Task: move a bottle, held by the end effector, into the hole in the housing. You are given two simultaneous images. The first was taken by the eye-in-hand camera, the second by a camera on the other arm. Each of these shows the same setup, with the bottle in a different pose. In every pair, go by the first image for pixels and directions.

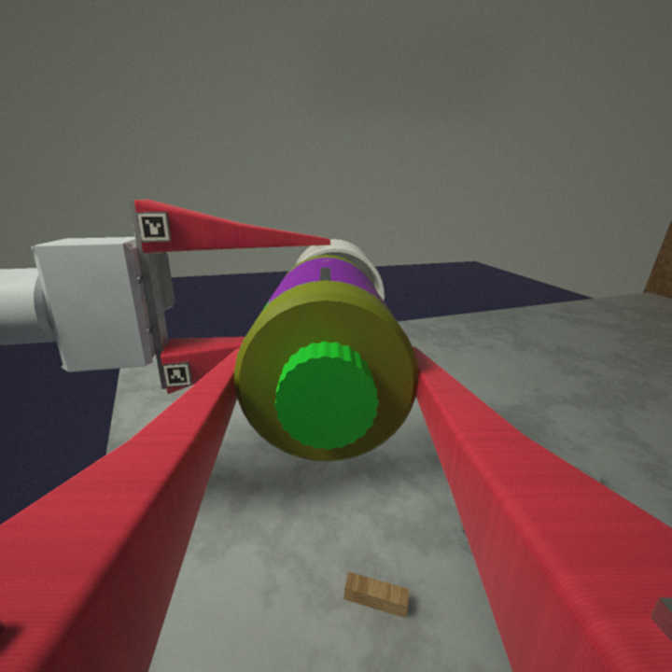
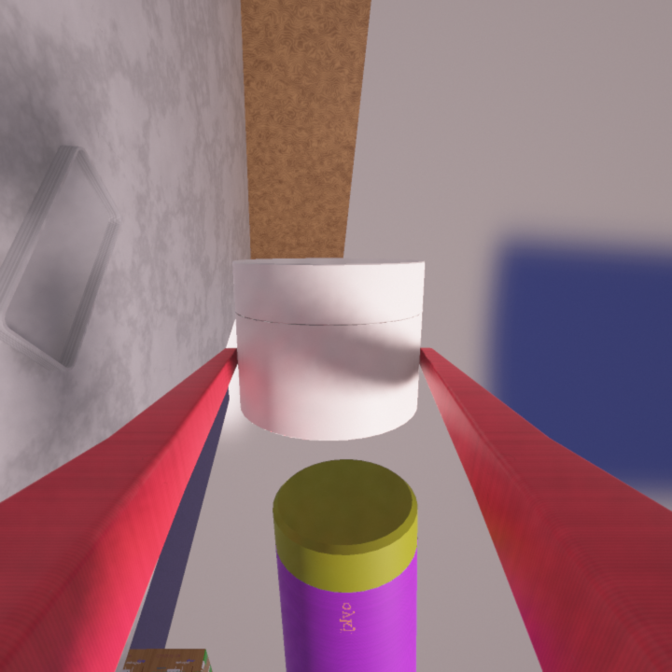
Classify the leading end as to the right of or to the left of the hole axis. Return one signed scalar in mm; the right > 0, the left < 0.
-6.2
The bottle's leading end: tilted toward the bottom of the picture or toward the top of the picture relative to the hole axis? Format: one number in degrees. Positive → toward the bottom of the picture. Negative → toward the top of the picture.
2.4
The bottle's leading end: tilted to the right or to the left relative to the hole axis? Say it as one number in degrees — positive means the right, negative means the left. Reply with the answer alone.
0.1
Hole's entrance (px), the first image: (335, 298)

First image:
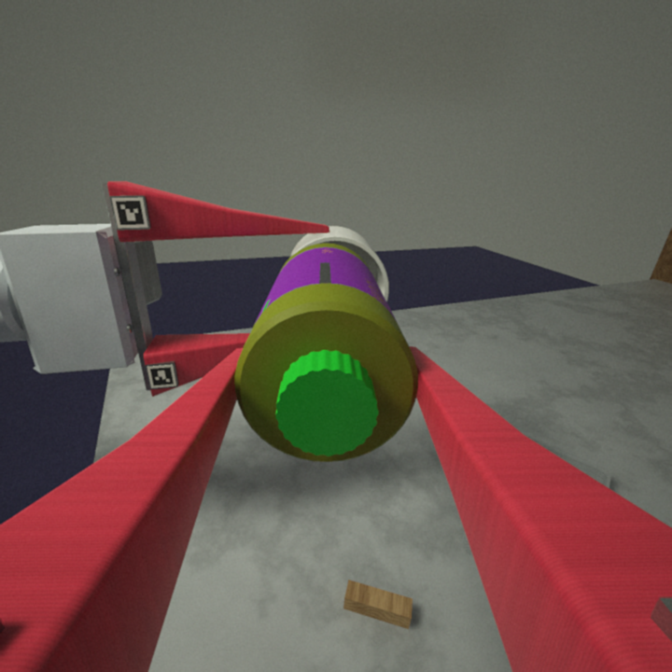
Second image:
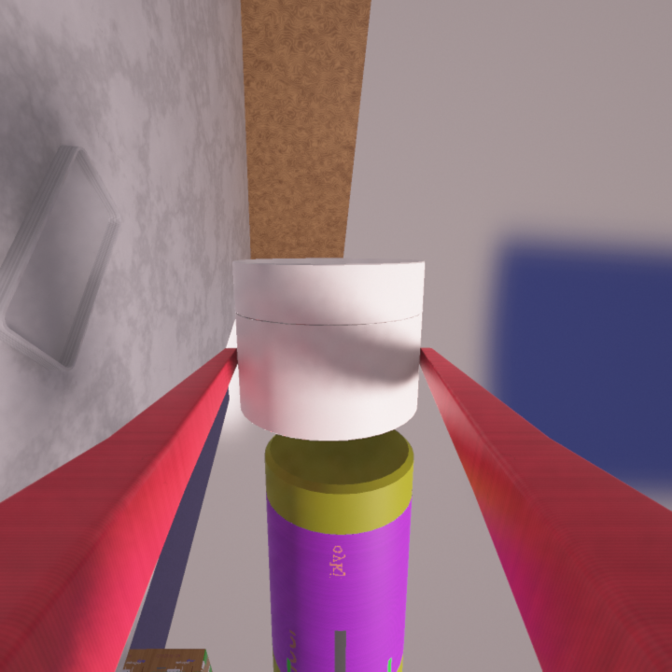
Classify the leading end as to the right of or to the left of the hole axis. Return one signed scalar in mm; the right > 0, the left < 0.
-5.4
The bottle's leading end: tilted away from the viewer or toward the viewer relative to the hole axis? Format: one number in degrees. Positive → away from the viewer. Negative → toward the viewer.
0.0
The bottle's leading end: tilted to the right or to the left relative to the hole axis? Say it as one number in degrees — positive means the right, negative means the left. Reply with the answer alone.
0.0
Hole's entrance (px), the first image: (334, 291)

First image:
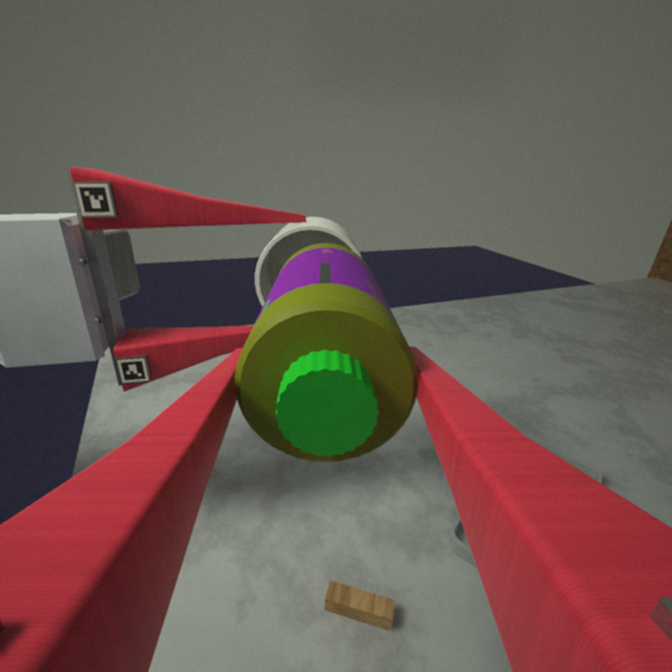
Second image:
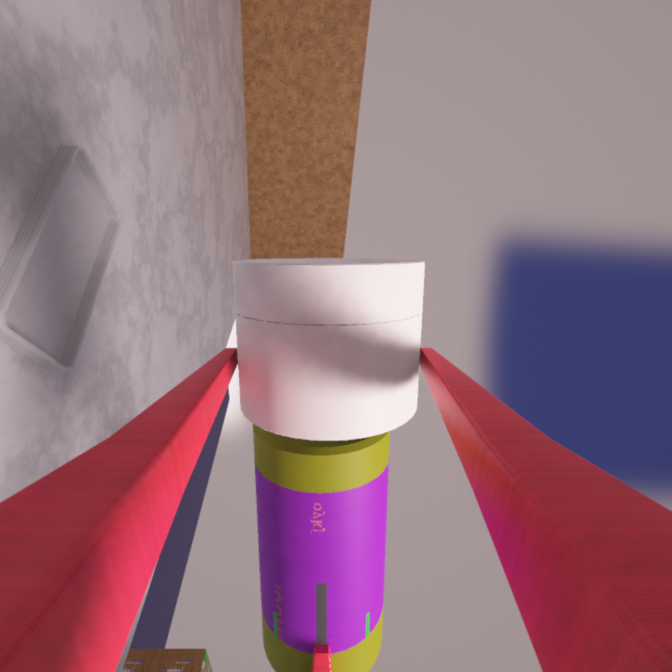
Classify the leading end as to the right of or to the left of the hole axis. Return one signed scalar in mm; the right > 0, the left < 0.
8.5
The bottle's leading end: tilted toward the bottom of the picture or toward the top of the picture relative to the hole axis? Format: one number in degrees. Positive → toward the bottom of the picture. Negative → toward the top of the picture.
0.0
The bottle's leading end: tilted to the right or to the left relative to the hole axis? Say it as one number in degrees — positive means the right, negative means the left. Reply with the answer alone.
0.0
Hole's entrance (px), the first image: (311, 283)

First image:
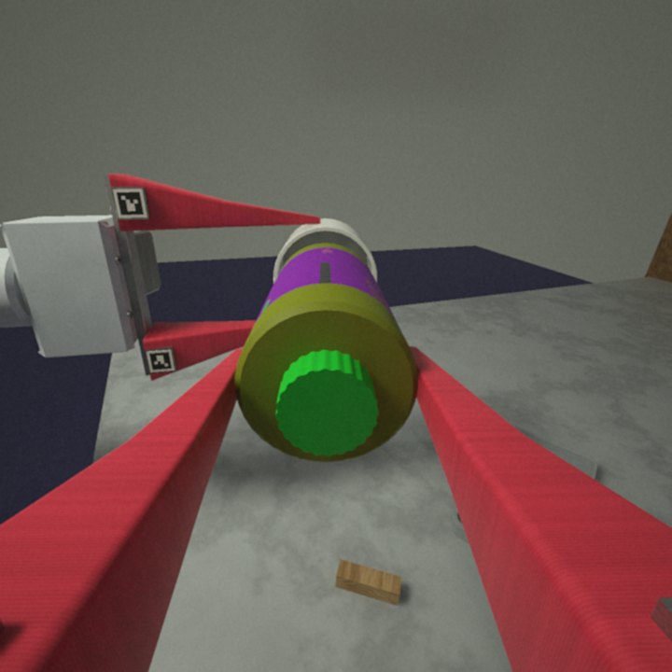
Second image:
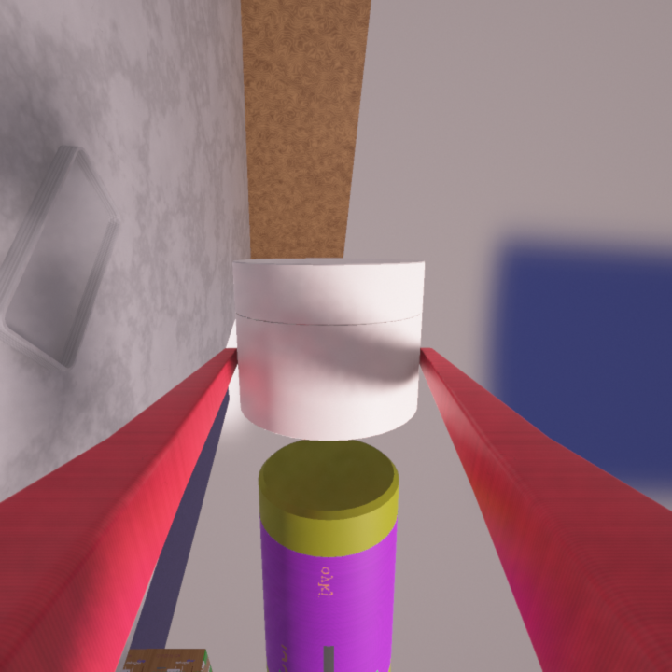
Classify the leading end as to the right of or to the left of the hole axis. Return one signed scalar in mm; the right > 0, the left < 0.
0.0
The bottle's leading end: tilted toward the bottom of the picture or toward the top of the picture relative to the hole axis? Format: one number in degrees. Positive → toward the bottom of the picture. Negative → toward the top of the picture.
0.0
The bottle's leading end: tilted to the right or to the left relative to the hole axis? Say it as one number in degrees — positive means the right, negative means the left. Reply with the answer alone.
0.0
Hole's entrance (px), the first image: (325, 280)
